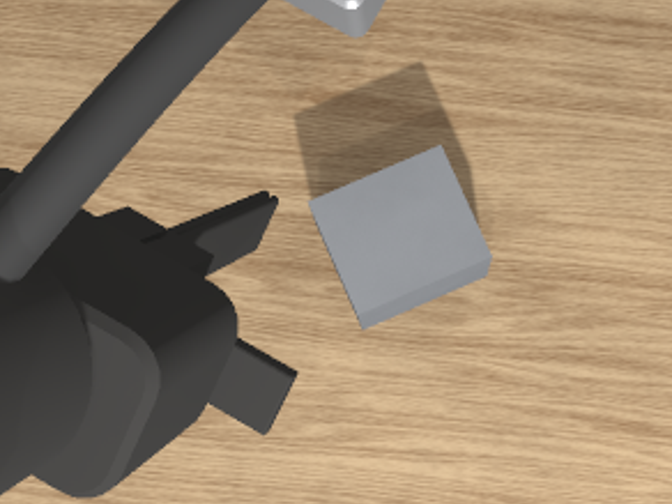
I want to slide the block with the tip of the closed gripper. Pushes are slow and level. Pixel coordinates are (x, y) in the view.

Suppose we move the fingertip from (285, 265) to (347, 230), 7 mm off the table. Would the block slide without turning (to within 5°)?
No

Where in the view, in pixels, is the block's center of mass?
(400, 240)

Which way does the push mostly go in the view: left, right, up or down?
right
